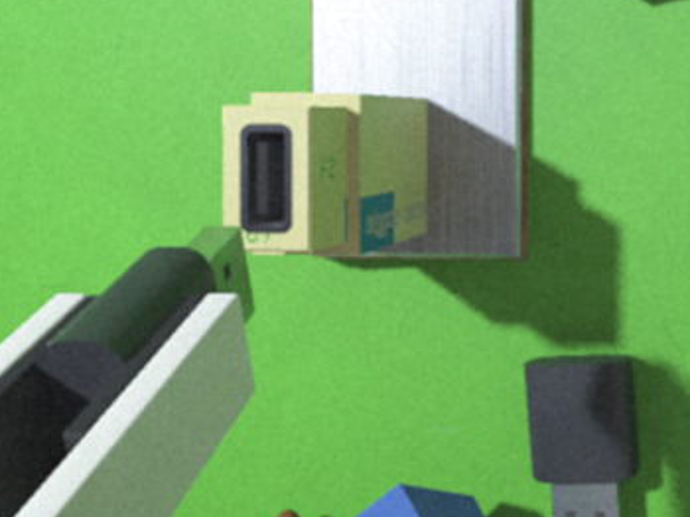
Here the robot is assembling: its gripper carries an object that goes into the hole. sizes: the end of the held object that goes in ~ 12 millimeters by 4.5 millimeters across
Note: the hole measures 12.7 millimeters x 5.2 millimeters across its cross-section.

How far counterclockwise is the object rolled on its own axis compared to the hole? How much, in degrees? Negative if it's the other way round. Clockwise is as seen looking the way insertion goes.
0
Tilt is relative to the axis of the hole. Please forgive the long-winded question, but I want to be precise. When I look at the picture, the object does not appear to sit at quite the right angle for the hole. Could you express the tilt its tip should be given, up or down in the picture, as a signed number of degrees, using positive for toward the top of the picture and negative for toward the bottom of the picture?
-20°
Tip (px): (231, 269)
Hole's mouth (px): (266, 178)
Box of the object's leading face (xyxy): [204, 224, 256, 312]
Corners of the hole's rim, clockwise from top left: (247, 131), (285, 131), (285, 226), (247, 226)
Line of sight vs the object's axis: 36°
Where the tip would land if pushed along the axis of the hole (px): (271, 257)
